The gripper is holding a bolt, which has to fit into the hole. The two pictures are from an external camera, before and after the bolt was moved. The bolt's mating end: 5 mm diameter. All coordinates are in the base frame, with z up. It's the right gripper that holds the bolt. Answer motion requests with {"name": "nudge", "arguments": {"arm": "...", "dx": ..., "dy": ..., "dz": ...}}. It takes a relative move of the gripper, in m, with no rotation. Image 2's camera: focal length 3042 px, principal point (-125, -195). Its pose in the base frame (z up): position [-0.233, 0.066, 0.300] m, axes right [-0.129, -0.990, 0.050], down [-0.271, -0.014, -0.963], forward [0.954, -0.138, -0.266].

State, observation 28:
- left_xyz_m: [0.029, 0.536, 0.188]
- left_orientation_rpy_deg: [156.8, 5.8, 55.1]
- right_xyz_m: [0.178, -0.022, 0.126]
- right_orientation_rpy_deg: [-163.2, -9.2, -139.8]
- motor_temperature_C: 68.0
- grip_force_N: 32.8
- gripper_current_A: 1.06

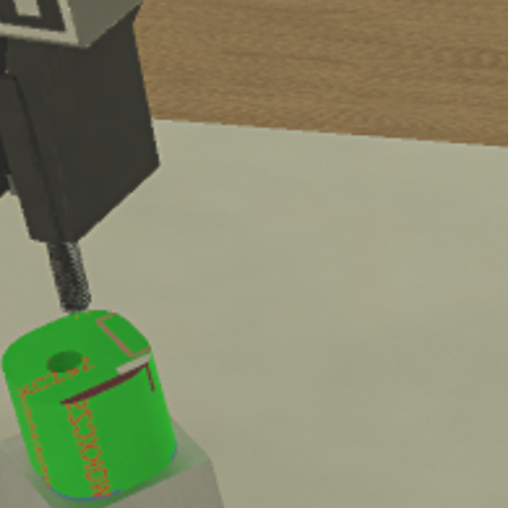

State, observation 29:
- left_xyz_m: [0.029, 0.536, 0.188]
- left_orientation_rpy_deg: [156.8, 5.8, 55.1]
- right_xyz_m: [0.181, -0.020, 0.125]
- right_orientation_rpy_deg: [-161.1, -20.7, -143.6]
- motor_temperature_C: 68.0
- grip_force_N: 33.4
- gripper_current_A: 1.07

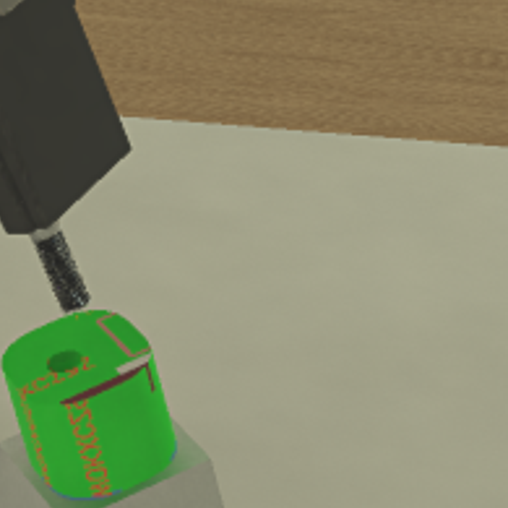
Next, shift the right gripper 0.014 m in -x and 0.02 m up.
{"name": "nudge", "arguments": {"arm": "right", "dx": -0.014, "dy": 0.000, "dz": 0.020}}
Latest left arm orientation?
[156.8, 5.8, 55.1]
